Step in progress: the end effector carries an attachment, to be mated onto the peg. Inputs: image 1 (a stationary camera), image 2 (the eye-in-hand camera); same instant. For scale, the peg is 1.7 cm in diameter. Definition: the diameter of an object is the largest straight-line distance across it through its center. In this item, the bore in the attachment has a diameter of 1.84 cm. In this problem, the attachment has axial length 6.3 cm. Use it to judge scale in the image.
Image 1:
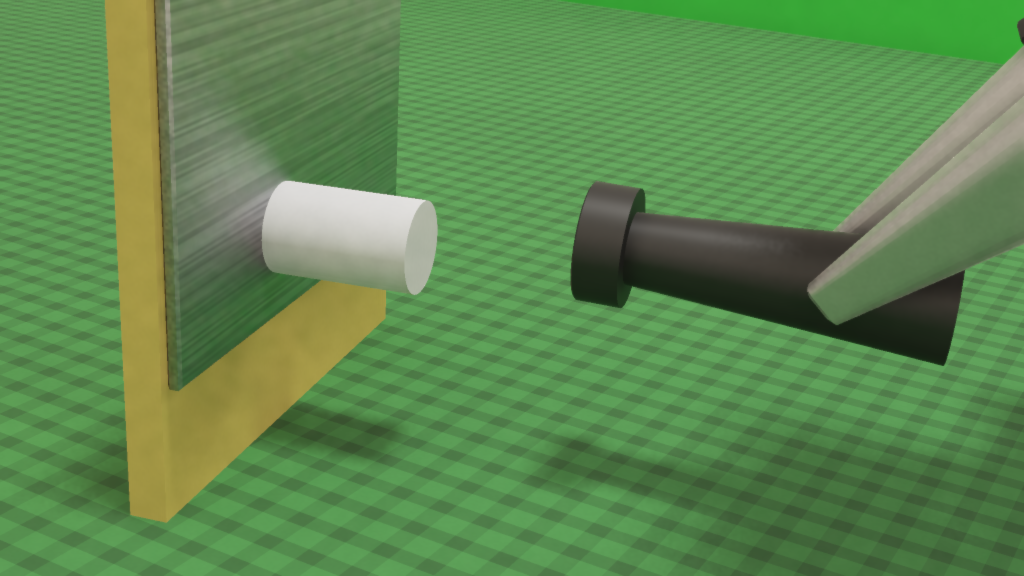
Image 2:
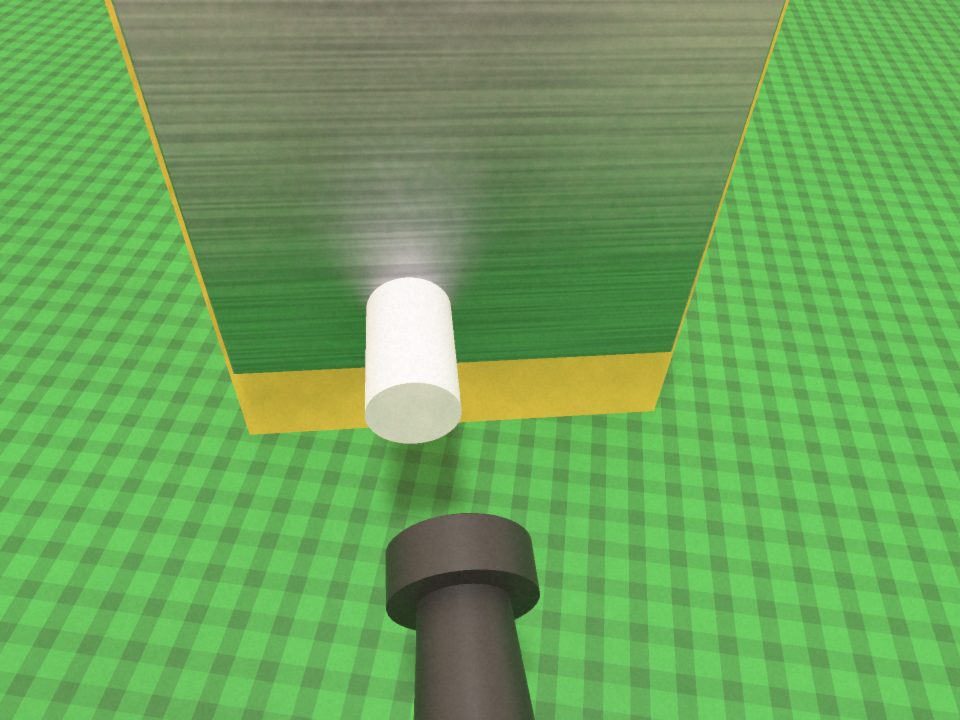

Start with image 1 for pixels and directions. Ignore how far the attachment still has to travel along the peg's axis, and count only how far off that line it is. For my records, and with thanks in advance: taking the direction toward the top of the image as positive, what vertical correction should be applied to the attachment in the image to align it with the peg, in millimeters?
-5.6 mm
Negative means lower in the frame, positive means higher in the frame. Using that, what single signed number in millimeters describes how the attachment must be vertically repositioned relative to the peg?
-5.6 mm
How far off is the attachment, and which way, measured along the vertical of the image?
5.6 mm toward the top
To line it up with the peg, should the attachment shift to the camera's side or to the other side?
the camera's side
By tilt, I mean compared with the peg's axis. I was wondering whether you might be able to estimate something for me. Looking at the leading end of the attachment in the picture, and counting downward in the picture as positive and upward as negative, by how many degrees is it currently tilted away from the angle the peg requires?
-2°
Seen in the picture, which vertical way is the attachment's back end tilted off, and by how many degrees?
Down, 2°
